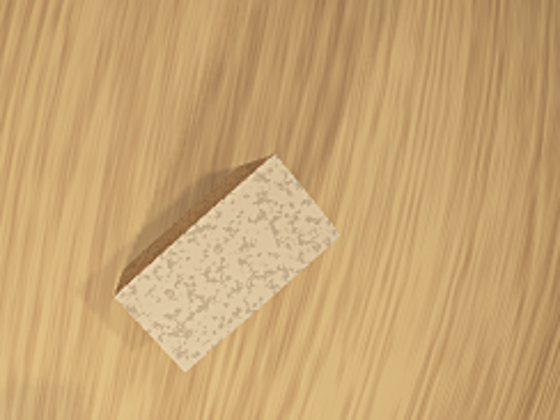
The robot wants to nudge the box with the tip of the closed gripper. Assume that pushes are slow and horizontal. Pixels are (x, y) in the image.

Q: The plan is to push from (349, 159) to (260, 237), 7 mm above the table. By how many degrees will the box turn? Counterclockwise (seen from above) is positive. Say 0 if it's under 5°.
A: -16
